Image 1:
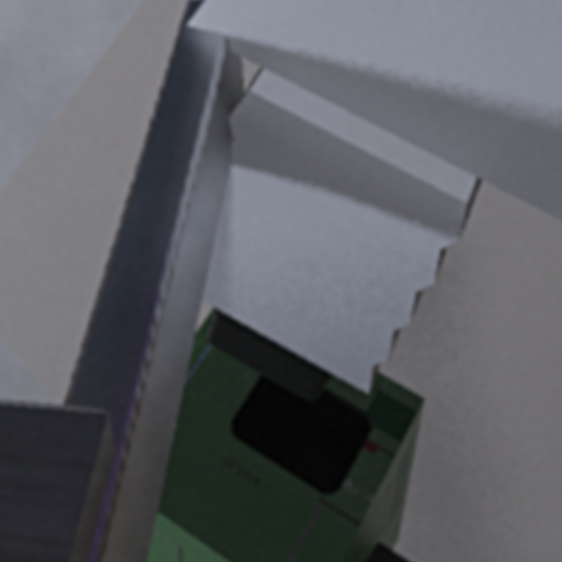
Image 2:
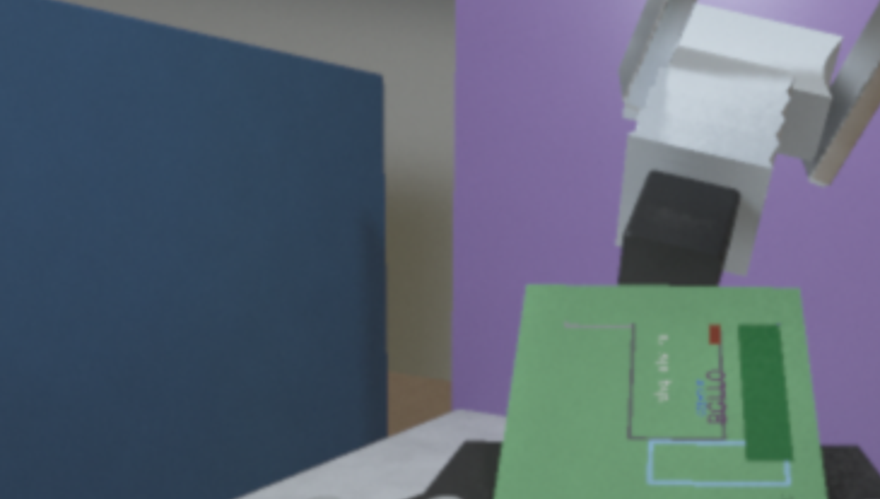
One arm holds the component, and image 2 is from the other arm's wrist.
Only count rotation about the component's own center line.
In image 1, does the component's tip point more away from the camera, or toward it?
Away
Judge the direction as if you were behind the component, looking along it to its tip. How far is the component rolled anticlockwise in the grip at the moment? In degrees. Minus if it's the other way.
-18
